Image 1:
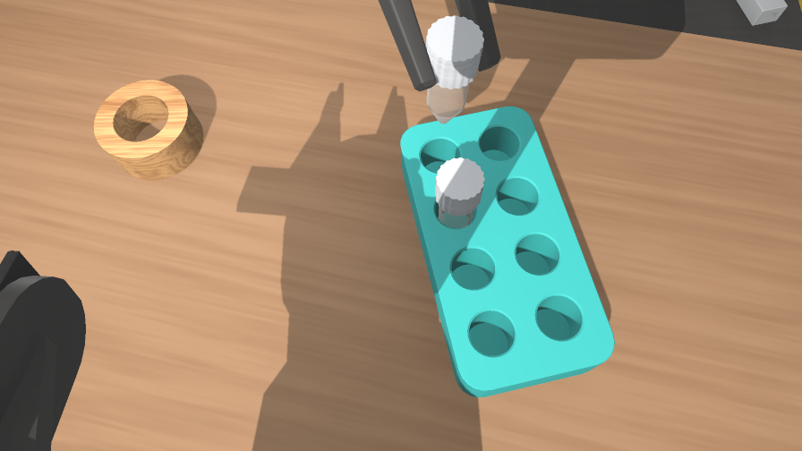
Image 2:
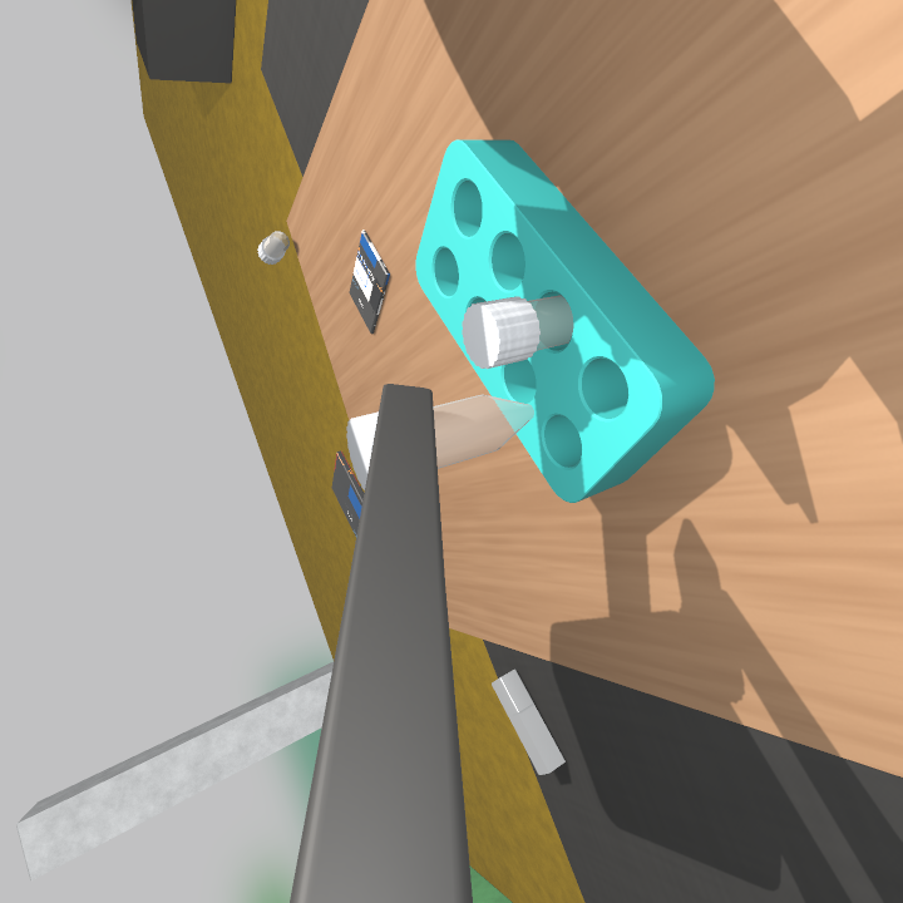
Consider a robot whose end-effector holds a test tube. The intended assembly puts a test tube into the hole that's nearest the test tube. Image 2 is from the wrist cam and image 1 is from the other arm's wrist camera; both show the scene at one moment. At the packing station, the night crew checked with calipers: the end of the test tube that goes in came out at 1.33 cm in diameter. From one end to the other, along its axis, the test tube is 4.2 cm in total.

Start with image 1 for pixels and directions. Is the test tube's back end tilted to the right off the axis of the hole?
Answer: Yes

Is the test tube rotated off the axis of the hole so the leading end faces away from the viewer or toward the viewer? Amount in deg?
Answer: Away, 1.5°

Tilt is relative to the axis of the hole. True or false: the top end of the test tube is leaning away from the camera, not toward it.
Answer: False

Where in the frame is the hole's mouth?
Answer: (440, 154)

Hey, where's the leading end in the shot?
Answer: (443, 120)

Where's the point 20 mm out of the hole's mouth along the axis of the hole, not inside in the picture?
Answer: (442, 126)

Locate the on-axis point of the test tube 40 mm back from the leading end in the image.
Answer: (454, 44)

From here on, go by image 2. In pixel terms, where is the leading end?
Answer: (530, 411)

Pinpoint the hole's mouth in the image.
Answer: (602, 389)

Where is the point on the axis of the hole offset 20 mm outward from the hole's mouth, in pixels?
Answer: (542, 407)

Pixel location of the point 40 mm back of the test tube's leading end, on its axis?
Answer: (372, 454)

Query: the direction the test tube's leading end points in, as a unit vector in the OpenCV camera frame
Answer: [0.87, -0.25, 0.43]

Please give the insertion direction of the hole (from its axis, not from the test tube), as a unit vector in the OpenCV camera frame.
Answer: [0.84, -0.27, 0.47]

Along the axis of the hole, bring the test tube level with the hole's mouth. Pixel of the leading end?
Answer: (601, 389)

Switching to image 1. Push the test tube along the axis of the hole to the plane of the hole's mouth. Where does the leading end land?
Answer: (440, 154)

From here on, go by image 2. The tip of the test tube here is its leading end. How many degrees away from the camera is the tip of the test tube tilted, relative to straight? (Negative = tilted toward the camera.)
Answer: -2.9°

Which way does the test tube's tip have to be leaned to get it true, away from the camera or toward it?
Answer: Away
